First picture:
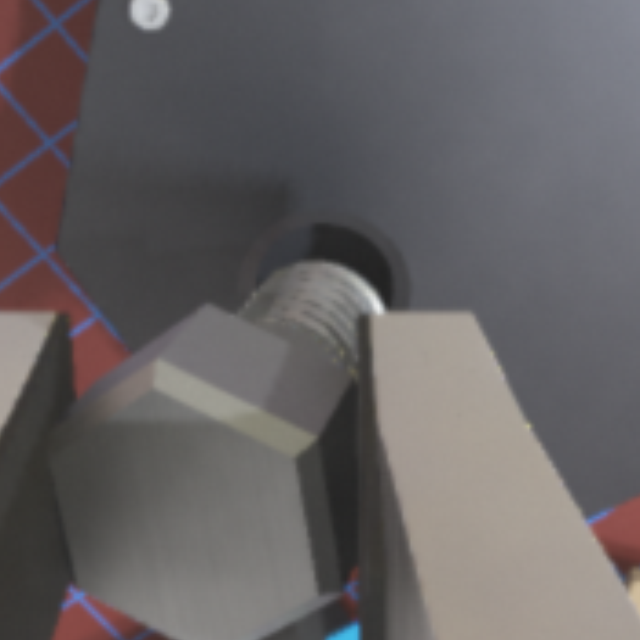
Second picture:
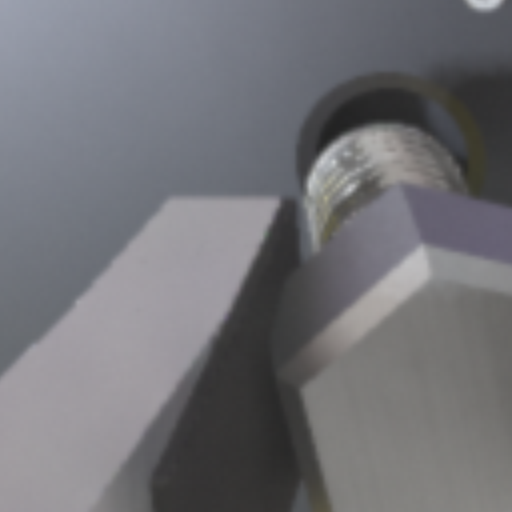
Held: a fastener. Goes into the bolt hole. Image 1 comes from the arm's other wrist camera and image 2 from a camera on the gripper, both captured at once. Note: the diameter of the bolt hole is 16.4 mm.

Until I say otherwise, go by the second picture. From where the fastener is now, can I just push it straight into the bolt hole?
No. Tilt the fastener's tail end 14 deg left, pivoting on its tip. Then push it straight in.
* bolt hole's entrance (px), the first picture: (324, 290)
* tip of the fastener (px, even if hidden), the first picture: (321, 324)
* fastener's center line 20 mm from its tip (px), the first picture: (266, 403)
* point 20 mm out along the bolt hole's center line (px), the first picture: (317, 372)
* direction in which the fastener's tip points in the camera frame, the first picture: [0.26, -0.33, 0.91]
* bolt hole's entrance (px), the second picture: (391, 162)
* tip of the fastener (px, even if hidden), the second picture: (383, 192)
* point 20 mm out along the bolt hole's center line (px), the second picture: (371, 236)
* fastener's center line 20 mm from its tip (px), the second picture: (414, 282)
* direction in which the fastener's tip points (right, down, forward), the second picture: [-0.26, -0.35, 0.90]
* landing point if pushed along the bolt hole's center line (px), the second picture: (391, 162)
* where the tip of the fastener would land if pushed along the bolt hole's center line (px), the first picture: (324, 290)
